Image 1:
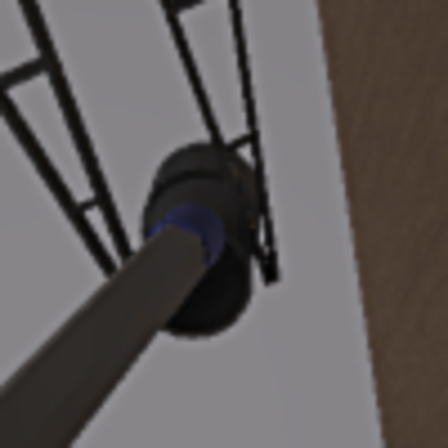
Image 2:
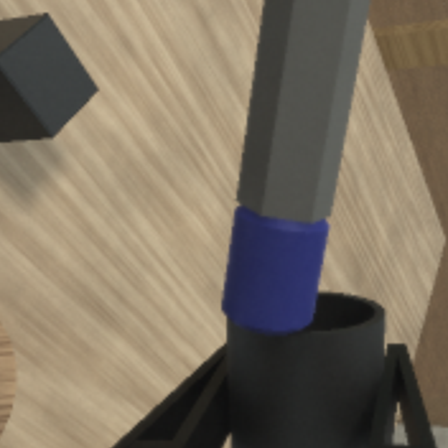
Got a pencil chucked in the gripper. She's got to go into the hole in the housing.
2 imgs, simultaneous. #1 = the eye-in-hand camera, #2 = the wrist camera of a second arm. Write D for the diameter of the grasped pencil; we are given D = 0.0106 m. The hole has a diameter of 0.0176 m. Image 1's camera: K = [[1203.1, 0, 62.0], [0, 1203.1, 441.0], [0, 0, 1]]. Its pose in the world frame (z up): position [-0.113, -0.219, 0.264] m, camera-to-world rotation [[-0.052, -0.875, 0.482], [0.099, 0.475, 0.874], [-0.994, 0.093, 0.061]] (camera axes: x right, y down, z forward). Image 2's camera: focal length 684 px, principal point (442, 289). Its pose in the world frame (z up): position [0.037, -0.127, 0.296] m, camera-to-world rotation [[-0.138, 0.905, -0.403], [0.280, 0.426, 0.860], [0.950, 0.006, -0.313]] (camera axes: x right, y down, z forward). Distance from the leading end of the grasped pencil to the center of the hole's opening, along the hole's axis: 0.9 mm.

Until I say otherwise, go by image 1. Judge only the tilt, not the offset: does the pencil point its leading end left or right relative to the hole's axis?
Right

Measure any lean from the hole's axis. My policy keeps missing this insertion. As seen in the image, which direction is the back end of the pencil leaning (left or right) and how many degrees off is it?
Left, 10.5 degrees

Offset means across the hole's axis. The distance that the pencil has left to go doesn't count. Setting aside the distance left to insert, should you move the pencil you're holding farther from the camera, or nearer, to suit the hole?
Farther

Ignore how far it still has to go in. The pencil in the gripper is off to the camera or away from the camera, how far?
To the camera, 8.4 mm.

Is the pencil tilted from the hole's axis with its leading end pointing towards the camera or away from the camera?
Towards
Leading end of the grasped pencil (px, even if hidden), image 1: (194, 234)
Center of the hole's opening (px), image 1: (192, 282)
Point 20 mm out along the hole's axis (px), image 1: (187, 319)
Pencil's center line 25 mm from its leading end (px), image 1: (155, 278)
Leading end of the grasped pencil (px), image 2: (266, 319)
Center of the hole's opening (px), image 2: (307, 310)
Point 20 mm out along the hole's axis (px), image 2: (308, 154)
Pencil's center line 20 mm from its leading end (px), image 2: (293, 153)
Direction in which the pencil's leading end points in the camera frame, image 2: [-0.22, 0.93, 0.30]
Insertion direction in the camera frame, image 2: [-0.05, 0.97, 0.25]
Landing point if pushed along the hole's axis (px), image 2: (266, 327)
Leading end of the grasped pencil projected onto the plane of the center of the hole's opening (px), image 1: (194, 232)

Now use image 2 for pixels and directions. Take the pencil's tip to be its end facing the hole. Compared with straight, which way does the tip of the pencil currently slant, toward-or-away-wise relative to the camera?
Away from the camera
